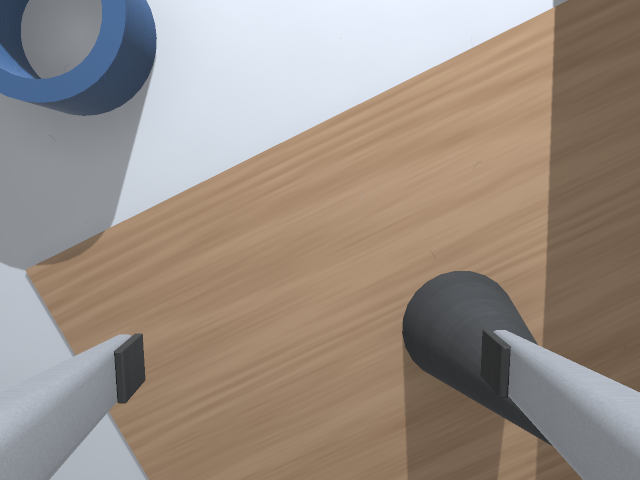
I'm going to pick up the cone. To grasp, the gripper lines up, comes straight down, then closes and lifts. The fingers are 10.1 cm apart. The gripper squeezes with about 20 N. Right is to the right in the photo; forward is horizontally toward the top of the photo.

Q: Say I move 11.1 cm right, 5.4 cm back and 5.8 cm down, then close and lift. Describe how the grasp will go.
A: It's held firmly, and lifts cleanly.
